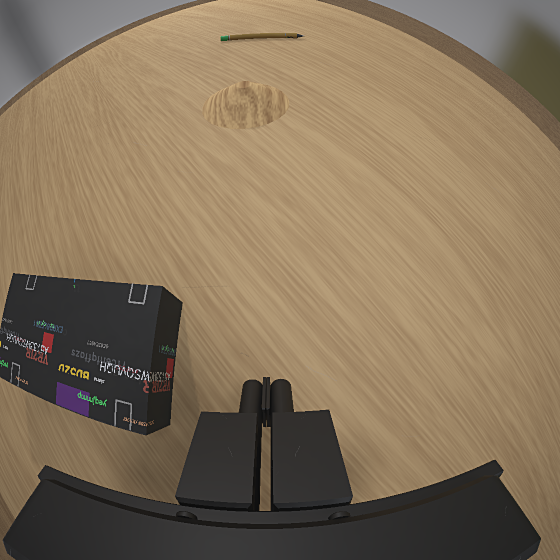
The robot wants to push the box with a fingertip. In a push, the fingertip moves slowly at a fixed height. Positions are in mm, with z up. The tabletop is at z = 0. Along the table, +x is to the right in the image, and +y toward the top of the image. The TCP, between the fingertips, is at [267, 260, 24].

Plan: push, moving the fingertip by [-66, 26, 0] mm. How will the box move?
It slides, and turns counterclockwise by about 10° (seen from above).

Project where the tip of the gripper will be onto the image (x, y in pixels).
[136, 324]

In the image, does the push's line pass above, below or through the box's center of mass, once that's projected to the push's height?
Above it

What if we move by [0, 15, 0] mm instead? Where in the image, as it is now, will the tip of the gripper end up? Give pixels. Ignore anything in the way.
[267, 352]

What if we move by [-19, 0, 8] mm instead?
[222, 385]

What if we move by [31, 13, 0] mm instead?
[335, 356]

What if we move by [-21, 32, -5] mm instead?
[224, 316]

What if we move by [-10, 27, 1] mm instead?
[244, 325]

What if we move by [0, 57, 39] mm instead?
[265, 225]
